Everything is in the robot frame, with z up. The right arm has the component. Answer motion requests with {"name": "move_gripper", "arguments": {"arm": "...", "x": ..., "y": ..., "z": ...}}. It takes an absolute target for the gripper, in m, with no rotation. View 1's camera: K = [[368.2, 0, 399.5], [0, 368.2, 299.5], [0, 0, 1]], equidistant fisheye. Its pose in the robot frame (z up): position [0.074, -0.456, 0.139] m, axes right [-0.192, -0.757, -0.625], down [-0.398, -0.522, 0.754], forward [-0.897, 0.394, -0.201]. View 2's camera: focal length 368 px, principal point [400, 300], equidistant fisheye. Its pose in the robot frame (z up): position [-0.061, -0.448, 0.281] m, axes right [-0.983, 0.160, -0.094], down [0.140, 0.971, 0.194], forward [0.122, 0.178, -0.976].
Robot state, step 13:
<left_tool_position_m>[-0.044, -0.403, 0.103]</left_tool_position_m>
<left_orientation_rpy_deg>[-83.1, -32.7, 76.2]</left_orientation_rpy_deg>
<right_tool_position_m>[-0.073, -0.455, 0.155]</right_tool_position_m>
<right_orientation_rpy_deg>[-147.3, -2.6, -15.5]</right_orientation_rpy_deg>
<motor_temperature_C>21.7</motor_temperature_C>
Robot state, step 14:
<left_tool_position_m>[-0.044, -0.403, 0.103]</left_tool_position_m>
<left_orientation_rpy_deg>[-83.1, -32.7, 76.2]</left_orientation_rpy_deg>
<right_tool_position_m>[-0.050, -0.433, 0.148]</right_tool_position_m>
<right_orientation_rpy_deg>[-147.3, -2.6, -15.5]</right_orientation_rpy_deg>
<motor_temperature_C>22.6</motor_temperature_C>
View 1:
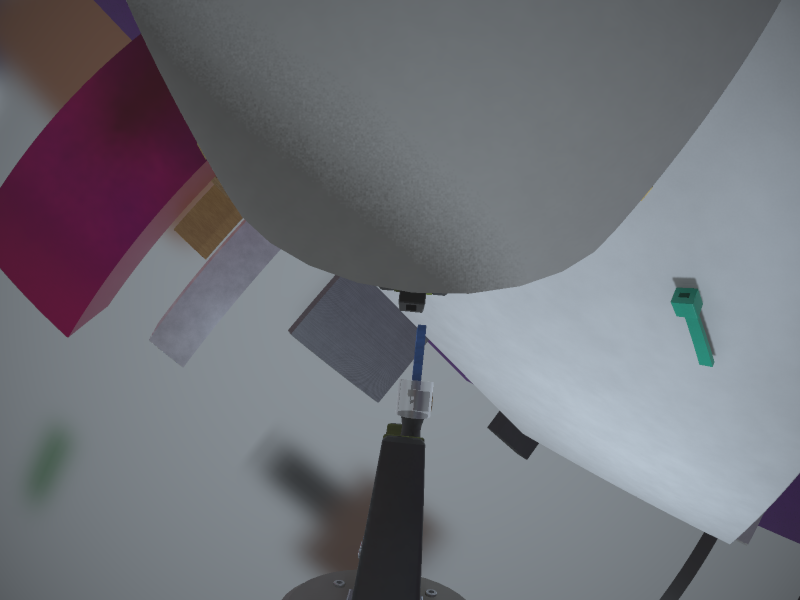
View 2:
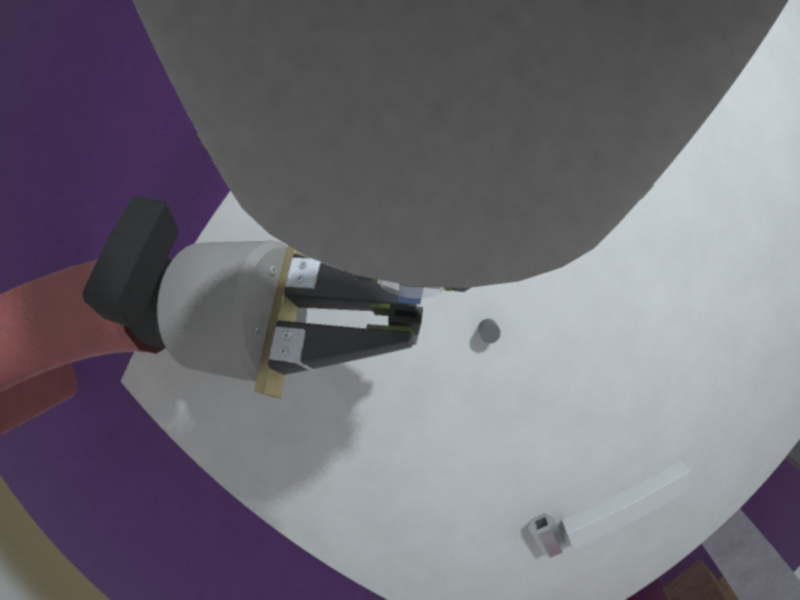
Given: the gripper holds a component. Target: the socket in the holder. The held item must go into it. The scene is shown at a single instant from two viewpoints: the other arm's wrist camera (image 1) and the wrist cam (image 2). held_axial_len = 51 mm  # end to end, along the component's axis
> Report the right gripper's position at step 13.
[-0.073, -0.455, 0.155]
